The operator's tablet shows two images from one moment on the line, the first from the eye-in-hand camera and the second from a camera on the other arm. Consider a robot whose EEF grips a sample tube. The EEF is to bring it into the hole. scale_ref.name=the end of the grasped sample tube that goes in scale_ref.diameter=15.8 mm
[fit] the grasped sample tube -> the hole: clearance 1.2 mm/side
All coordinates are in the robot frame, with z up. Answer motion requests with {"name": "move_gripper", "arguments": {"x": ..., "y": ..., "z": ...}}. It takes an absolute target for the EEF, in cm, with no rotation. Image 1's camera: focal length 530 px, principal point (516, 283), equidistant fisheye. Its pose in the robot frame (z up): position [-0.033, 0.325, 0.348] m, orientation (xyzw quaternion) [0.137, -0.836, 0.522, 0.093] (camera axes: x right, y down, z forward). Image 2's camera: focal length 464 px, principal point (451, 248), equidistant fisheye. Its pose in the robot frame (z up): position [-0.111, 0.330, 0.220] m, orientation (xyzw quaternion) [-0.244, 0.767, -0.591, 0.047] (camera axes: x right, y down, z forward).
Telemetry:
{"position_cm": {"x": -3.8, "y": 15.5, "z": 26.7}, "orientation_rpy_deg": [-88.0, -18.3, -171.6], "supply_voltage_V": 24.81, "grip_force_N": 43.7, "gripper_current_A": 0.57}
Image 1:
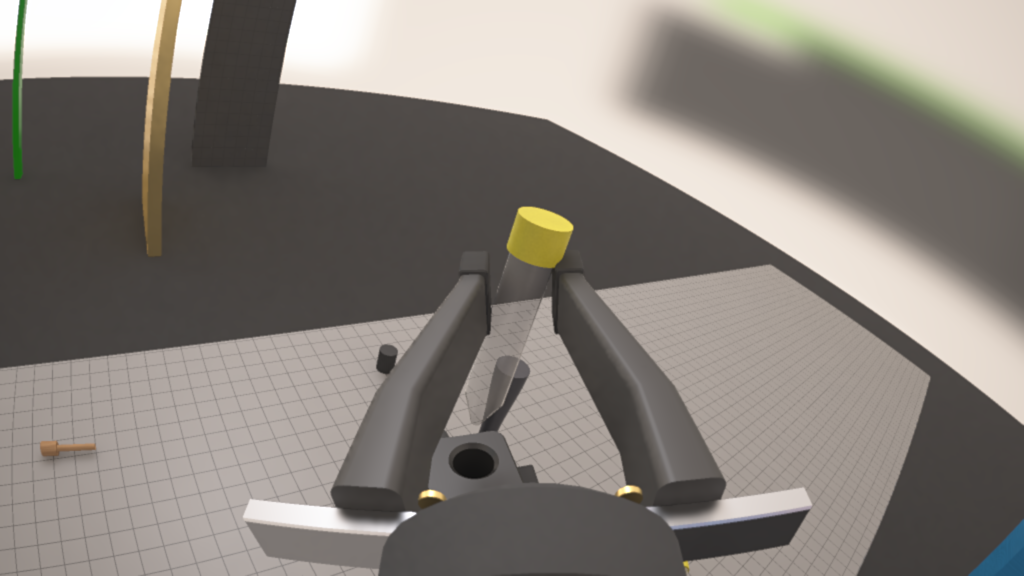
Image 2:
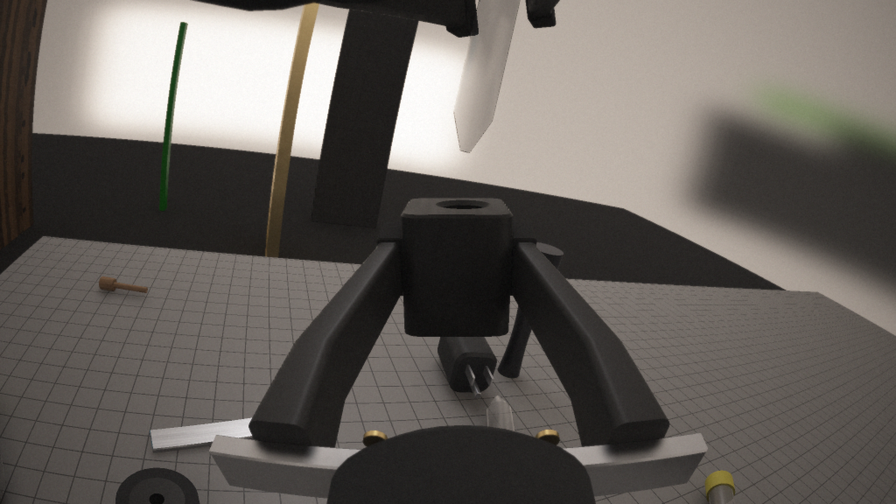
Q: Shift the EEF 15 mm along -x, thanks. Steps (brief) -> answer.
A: Now at {"x": -3.8, "y": 15.5, "z": 26.7}
Move by {"x": -1.5, "y": 0.0, "z": 0.0}
x: -3.8 - 1.5 = -5.3
y: 15.5 + 0.0 = 15.5
z: 26.7 + 0.0 = 26.7
=> {"name": "move_gripper", "arguments": {"x": -5.3, "y": 15.5, "z": 26.7}}
